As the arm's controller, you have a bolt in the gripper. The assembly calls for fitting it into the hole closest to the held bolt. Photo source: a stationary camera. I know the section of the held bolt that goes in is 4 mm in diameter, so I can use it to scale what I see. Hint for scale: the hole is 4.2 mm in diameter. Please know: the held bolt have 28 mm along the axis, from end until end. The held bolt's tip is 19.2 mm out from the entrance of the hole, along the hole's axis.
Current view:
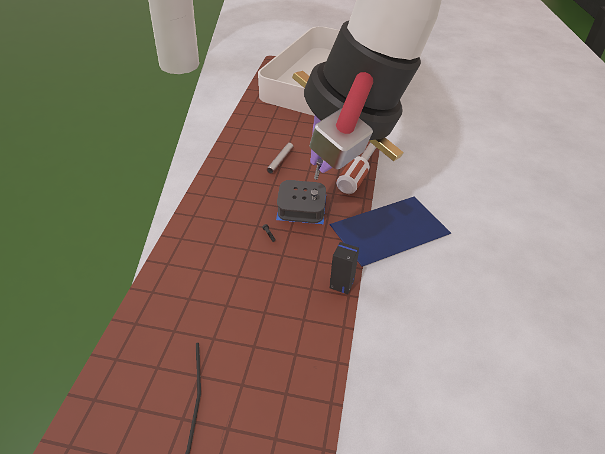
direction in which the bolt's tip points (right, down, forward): [-0.11, 0.48, 0.87]
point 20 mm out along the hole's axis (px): [315, 177]
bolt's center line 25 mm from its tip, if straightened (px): [316, 161]
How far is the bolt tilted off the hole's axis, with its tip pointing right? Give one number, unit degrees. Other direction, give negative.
-7
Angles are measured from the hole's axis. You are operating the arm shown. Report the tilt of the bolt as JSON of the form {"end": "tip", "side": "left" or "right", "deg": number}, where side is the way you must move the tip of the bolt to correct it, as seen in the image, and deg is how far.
{"end": "tip", "side": "right", "deg": 7}
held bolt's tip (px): [316, 178]
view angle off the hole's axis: 38°
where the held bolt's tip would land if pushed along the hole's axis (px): [315, 190]
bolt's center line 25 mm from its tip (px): [319, 163]
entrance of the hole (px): [315, 190]
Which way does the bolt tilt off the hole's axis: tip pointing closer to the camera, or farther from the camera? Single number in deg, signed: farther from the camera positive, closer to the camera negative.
5
